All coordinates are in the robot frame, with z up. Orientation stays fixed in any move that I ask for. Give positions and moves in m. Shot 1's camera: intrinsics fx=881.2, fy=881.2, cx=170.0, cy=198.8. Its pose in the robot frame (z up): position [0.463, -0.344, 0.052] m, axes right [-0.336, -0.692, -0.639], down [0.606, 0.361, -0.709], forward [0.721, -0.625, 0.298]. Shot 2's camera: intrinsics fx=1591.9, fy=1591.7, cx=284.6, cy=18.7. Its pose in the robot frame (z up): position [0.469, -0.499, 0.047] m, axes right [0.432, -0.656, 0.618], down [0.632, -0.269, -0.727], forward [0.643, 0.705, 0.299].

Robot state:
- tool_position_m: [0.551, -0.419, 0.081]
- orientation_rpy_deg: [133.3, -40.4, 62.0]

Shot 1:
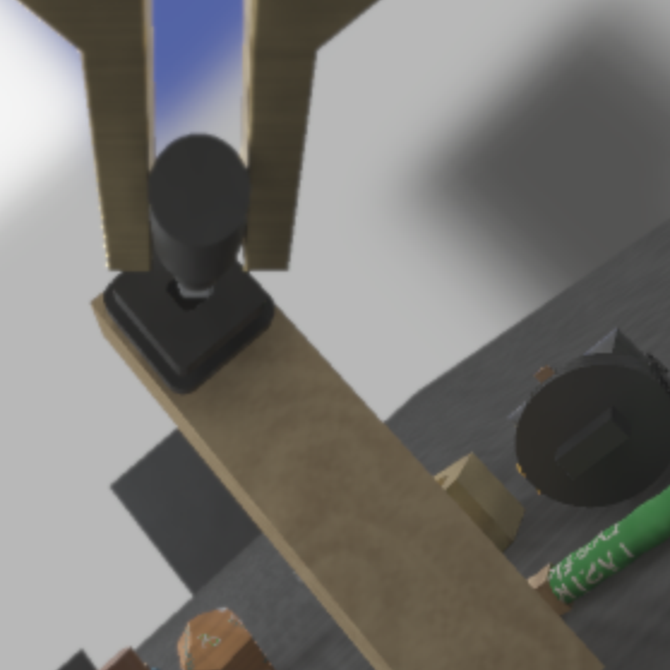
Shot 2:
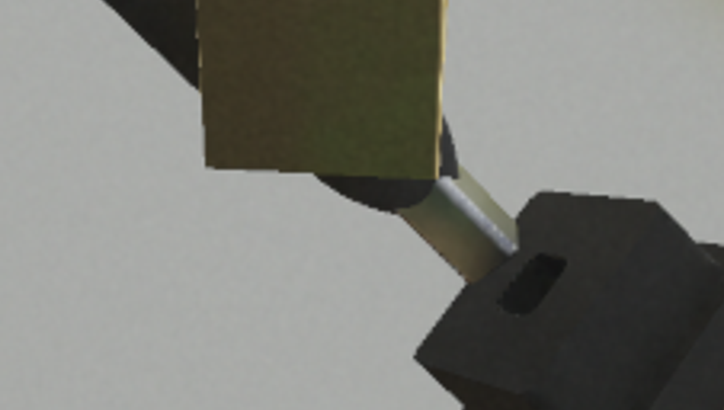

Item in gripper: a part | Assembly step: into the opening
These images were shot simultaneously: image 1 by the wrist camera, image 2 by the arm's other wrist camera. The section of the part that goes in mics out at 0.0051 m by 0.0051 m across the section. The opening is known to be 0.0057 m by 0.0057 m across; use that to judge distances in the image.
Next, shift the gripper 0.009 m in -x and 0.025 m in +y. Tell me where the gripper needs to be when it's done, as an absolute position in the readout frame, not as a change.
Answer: [0.542, -0.394, 0.081]
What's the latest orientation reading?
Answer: [133.3, -40.4, 62.0]
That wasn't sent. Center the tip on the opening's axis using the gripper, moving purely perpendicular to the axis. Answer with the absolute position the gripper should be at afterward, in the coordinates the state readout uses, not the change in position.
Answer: [0.551, -0.418, 0.082]
